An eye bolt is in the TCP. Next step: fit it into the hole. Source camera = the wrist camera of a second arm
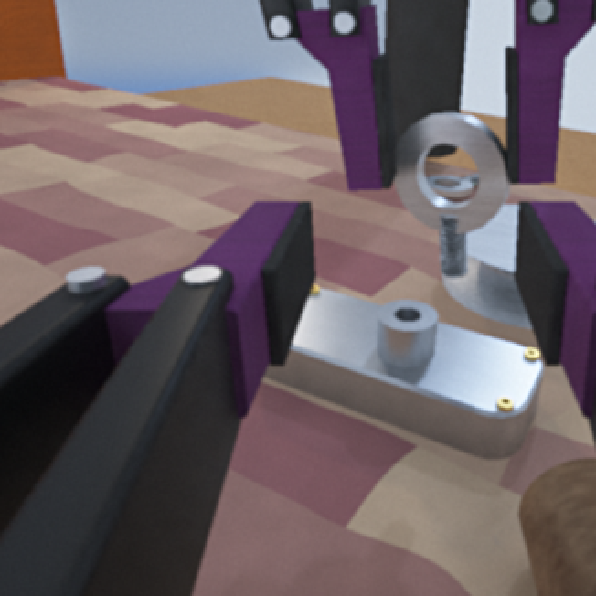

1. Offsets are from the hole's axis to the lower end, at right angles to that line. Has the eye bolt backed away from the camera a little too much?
No
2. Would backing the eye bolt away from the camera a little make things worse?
No
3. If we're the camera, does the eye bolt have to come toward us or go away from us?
away from us
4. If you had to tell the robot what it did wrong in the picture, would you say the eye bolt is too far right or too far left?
I'd say it's too far right.
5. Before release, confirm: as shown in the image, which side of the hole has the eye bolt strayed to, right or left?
Right
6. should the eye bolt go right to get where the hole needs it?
no
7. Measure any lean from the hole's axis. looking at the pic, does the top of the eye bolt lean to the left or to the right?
left
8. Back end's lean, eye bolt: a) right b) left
b
